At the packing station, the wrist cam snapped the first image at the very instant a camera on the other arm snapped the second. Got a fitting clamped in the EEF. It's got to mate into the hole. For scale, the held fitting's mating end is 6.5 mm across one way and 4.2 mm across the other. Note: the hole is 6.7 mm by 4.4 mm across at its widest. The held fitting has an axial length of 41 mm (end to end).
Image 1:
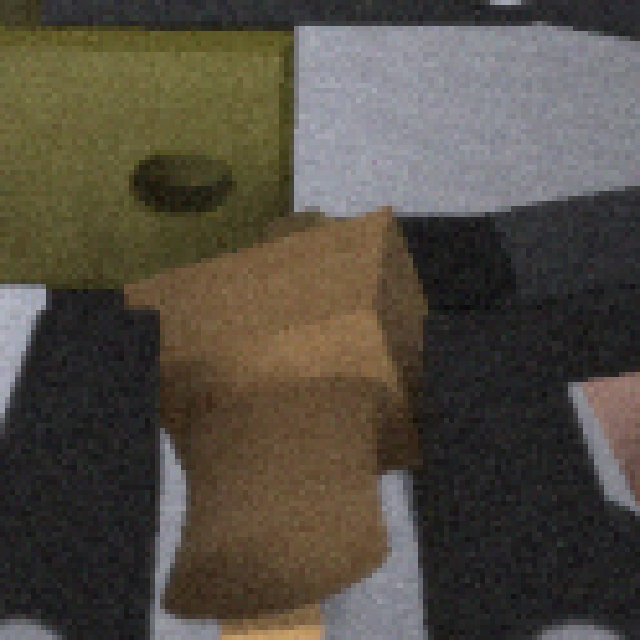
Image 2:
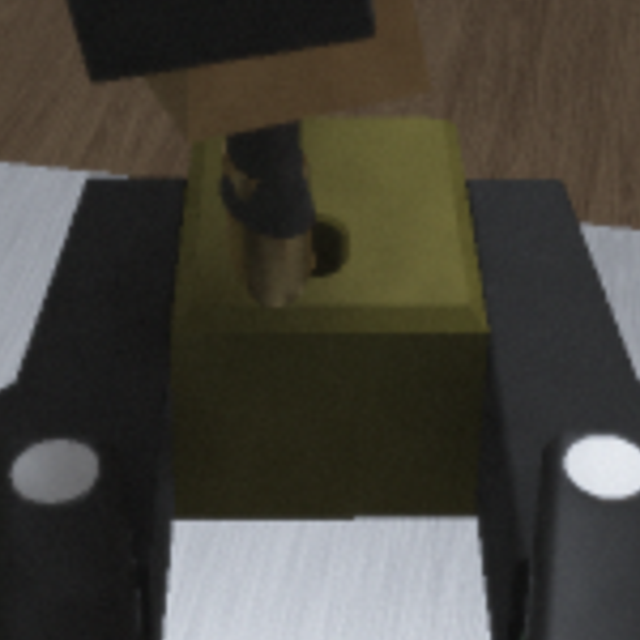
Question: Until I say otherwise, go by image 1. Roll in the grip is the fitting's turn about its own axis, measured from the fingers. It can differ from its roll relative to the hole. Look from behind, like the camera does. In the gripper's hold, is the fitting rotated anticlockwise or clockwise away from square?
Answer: It's rotated anticlockwise by 21 degrees.

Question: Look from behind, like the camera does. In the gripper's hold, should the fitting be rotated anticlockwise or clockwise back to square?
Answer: It should be rotated clockwise by 21 degrees.

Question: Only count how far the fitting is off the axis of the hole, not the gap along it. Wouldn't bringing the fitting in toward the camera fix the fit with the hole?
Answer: Yes

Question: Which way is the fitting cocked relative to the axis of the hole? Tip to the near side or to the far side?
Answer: near side

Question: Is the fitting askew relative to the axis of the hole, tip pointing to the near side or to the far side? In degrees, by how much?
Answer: near side, 3°

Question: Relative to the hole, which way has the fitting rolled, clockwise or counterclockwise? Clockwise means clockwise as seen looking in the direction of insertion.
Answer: counterclockwise

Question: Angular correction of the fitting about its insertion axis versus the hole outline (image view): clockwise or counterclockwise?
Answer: clockwise

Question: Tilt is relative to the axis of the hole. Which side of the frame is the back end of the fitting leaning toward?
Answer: Left

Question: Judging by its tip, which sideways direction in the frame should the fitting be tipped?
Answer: Left

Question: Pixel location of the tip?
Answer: [300, 231]

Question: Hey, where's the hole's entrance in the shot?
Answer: [182, 185]

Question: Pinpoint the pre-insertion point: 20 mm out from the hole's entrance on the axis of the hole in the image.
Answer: [173, 305]

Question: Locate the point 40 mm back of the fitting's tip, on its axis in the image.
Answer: [275, 569]

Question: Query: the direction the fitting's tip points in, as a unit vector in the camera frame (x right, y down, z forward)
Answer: [-0.01, -0.39, 0.92]

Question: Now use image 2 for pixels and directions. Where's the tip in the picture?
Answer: [271, 285]

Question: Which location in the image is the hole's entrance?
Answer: [309, 244]

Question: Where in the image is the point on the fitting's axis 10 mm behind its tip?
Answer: [263, 136]

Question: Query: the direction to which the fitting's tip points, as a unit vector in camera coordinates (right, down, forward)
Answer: [0.01, 0.92, 0.40]

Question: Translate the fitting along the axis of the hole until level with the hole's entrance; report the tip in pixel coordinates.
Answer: [271, 321]

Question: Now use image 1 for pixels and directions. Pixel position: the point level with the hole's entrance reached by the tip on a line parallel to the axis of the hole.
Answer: [299, 217]
